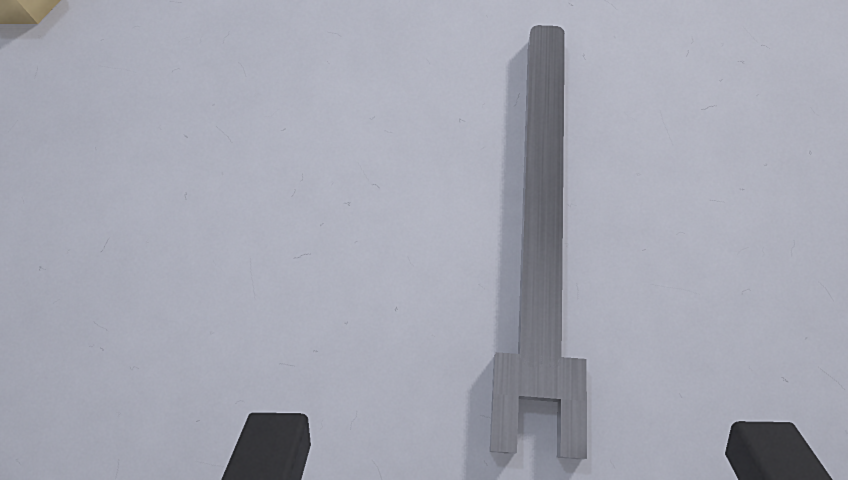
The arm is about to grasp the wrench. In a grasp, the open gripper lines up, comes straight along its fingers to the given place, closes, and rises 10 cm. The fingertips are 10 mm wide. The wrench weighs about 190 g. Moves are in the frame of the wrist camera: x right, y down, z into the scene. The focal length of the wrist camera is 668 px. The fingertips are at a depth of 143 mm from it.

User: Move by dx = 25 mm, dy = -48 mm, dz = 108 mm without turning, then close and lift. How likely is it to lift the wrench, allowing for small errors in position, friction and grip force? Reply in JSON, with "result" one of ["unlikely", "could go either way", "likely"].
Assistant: {"result": "likely"}
